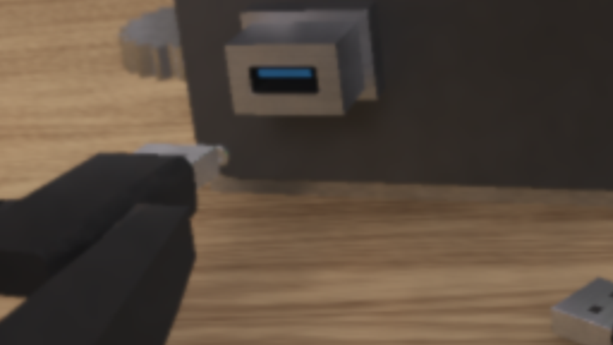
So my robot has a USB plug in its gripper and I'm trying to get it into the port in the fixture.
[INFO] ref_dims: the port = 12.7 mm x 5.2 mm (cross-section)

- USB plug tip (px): (183, 158)
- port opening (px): (283, 80)
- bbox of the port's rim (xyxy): [247, 65, 320, 94]
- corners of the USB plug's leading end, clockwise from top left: (146, 142), (217, 145), (220, 174), (150, 171)
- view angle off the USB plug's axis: 32.9°
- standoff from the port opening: 34.8 mm
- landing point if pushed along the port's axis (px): (264, 79)

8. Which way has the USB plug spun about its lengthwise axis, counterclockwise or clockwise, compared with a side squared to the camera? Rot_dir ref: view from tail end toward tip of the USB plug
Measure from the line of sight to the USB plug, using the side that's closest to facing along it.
clockwise

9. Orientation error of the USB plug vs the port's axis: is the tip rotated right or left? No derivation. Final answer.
right

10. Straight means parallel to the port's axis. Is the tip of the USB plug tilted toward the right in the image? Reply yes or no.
yes

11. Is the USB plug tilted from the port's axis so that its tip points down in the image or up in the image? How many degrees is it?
down, 5.0°

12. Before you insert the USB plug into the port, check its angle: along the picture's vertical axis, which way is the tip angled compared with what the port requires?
Down
